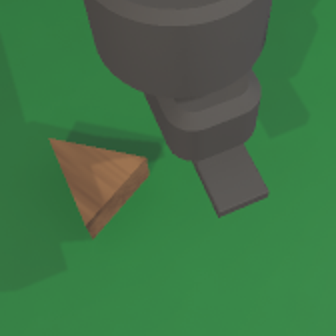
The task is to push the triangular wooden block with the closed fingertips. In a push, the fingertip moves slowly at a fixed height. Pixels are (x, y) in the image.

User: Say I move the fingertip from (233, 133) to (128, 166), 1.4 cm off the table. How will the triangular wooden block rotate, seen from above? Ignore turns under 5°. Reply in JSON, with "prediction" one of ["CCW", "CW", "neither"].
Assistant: {"prediction": "neither"}

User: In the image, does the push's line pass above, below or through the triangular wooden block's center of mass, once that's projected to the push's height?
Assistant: Through it

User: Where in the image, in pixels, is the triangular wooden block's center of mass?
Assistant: (96, 181)

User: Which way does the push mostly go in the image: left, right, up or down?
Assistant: left
